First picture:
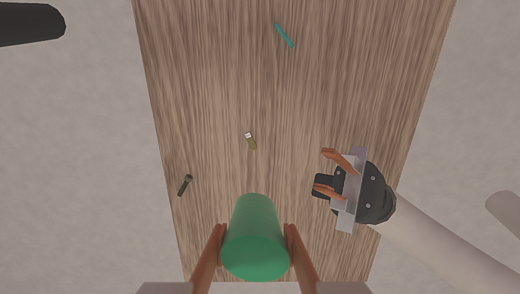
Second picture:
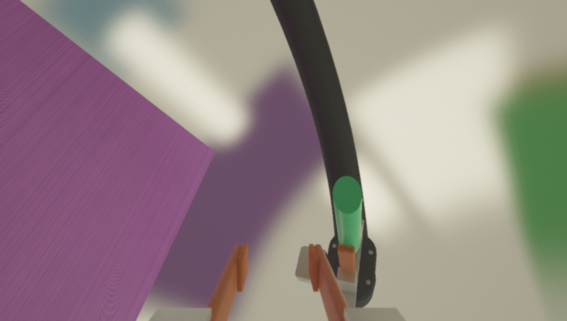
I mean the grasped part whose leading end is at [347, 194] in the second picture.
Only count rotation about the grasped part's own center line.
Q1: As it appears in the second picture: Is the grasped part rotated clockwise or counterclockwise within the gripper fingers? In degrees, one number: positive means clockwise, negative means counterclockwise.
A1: -10

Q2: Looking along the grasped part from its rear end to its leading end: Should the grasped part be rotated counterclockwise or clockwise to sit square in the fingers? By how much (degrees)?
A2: counterclockwise, 10°
